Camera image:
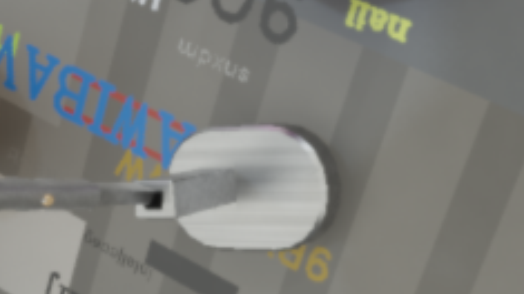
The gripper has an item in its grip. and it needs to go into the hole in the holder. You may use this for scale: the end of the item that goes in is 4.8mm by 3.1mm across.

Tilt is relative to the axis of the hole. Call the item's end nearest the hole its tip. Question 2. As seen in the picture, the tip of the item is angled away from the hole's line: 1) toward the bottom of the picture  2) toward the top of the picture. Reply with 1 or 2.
1
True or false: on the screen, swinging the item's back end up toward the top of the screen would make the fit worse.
True
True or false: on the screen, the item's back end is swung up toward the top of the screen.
True
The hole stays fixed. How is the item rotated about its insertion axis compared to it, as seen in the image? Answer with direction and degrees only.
clockwise 17 degrees
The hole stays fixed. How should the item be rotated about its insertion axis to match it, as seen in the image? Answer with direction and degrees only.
counterclockwise 17 degrees
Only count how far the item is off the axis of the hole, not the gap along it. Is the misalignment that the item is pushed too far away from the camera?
Yes
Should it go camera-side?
Yes.
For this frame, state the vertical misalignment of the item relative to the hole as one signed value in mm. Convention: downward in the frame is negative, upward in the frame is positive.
+1.4 mm
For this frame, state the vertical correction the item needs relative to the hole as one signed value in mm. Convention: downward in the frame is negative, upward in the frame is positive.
-1.4 mm
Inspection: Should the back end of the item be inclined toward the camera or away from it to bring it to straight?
The back end should be inclined 4° away from the camera.
